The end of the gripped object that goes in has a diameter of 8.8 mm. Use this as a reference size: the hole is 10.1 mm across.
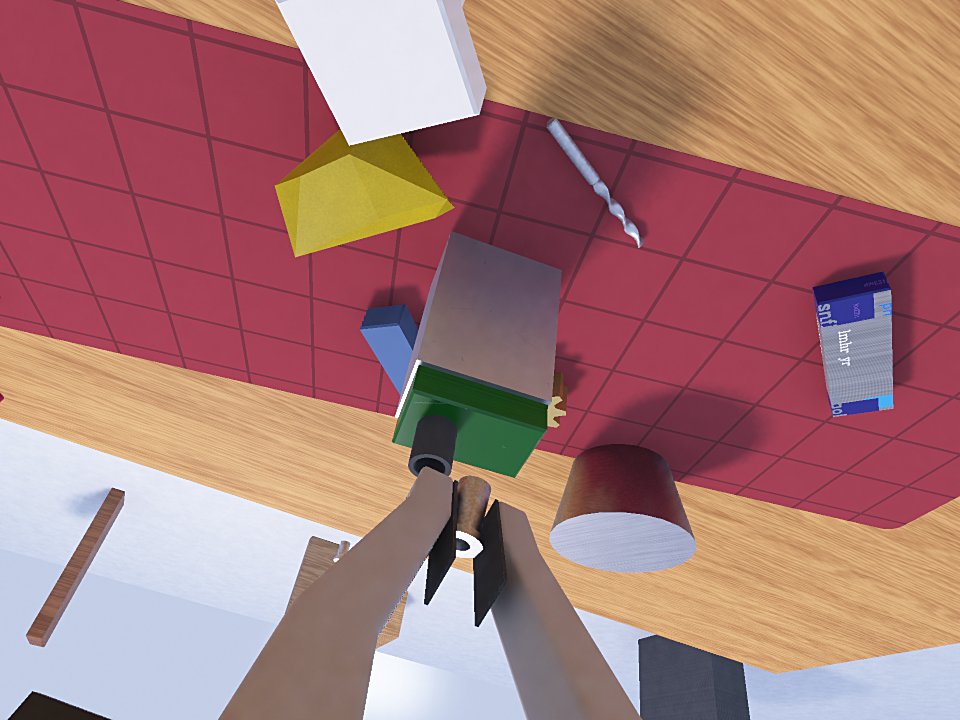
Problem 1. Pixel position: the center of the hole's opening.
(429,468)

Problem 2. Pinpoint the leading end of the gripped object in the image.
(474,486)

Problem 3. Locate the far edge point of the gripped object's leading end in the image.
(472,495)

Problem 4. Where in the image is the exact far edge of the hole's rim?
(428,477)

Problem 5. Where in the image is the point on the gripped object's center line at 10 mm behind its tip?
(465,519)

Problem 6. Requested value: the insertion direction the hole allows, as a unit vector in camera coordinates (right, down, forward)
[0.09, -0.68, 0.73]

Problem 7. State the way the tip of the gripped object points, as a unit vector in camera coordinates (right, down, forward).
[0.22, -0.66, 0.72]

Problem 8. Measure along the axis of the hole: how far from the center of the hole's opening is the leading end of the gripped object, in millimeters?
25.4 mm

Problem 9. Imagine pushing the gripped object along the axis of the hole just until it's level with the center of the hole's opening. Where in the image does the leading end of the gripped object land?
(483,413)

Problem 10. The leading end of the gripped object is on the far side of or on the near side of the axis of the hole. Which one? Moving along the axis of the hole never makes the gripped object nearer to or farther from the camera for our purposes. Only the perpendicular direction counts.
Near side

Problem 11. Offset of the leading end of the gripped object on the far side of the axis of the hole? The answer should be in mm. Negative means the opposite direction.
-29.9

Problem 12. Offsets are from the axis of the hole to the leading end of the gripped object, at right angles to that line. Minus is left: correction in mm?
-13.6 mm

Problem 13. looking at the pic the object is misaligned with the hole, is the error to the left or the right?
to the right

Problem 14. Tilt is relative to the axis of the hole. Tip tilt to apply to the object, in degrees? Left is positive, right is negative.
+7°

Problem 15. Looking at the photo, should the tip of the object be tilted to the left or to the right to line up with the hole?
To the left.

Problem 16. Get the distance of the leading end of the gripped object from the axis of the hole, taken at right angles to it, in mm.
32.9

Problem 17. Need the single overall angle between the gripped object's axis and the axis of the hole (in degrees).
7
